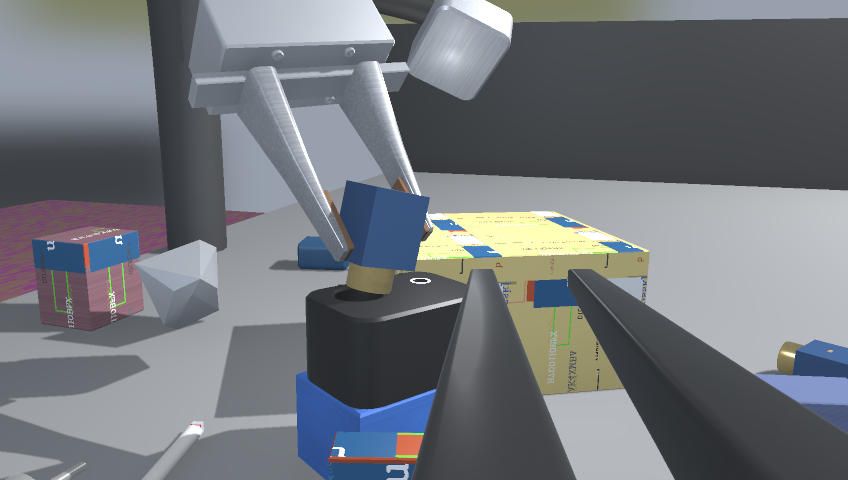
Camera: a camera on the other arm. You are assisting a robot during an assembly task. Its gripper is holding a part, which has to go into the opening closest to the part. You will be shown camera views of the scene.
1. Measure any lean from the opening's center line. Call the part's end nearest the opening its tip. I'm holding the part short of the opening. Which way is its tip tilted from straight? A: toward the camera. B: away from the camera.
A
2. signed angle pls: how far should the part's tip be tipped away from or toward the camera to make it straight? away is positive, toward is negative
+7°
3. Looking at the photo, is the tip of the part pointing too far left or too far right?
It's pointing too far left.
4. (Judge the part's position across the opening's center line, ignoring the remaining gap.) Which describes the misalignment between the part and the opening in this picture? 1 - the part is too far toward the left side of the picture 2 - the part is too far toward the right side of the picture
2
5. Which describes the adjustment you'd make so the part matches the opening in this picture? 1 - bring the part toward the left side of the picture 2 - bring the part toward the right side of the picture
1
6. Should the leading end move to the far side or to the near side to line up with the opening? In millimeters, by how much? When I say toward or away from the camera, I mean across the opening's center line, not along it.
far side, 2 mm
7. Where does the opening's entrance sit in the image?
[358, 293]
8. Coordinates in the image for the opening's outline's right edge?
[382, 293]
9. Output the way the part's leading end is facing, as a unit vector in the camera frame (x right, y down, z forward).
[-0.20, 0.98, 0.07]
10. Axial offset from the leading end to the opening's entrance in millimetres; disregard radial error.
3 mm
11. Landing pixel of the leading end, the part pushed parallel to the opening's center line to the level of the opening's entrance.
[368, 294]
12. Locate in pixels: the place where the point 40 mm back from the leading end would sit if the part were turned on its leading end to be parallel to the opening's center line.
[367, 190]
